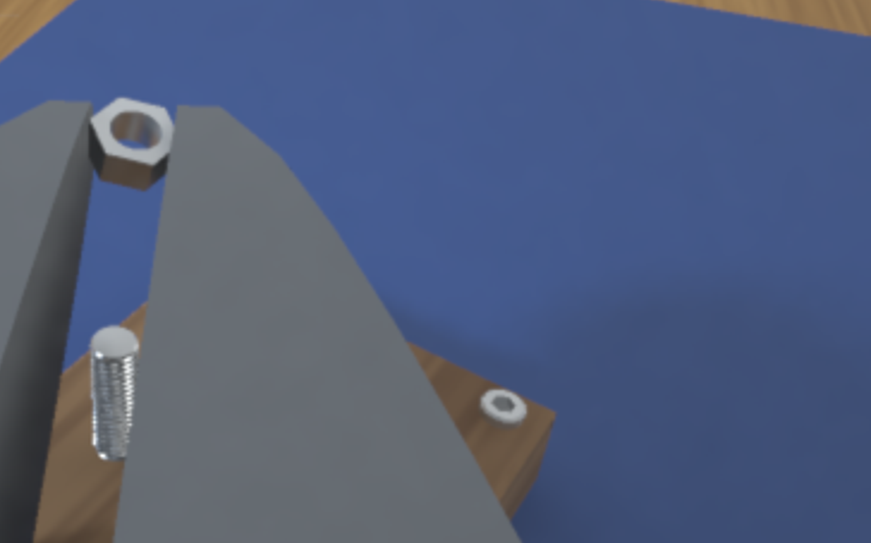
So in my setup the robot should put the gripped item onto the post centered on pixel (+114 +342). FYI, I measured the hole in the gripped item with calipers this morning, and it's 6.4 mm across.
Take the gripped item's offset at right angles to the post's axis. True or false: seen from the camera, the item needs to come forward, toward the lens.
True

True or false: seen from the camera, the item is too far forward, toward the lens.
False

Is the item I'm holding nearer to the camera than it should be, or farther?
It's farther than it should be.

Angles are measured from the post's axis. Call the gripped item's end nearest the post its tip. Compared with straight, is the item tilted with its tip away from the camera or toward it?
It's tilted with its tip away from the camera.

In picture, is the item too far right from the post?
Yes

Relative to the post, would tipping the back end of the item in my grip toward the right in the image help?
No
